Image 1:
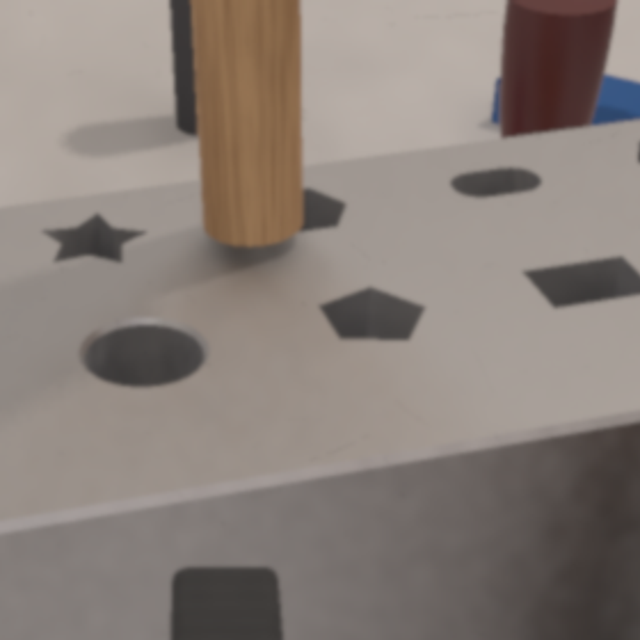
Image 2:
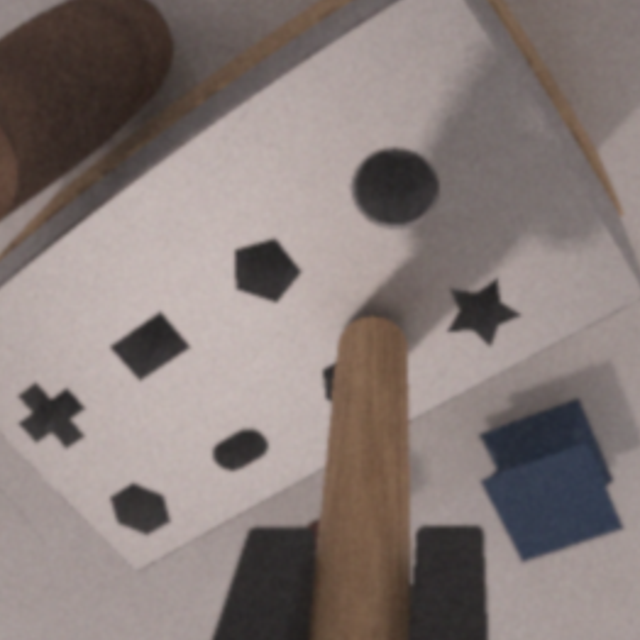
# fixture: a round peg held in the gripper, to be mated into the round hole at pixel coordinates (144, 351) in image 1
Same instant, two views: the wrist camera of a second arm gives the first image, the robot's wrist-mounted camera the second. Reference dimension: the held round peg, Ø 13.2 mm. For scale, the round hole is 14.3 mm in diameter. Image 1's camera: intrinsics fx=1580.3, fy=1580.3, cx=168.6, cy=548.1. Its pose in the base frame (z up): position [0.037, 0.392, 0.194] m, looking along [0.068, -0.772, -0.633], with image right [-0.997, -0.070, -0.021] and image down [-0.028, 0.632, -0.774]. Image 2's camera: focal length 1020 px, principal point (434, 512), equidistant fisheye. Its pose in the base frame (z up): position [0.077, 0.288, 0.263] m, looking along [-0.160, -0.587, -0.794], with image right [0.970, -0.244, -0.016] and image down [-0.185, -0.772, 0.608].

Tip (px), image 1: (252, 222)
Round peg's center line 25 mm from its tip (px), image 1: (247, 35)
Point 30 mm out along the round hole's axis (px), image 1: (135, 111)
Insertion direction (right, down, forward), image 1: [0.02, 0.77, 0.63]
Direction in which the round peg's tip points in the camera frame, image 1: [0.06, 0.79, 0.61]
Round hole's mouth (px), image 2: (395, 188)
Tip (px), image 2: (372, 348)
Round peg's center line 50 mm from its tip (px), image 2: (365, 512)
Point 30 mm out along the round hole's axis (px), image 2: (385, 255)
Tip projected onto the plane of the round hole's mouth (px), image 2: (373, 343)
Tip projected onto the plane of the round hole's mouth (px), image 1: (252, 236)
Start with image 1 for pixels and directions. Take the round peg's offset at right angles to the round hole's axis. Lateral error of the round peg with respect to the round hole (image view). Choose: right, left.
Right
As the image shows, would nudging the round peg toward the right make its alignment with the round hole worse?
Yes
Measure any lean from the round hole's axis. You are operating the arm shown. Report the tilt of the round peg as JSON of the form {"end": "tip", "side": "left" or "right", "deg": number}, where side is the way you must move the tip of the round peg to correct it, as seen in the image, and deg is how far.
{"end": "tip", "side": "left", "deg": 2.3}
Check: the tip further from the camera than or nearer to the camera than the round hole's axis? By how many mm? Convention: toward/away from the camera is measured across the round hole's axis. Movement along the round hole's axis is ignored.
Further, 27.9 mm
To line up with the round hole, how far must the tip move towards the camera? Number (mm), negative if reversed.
27.9
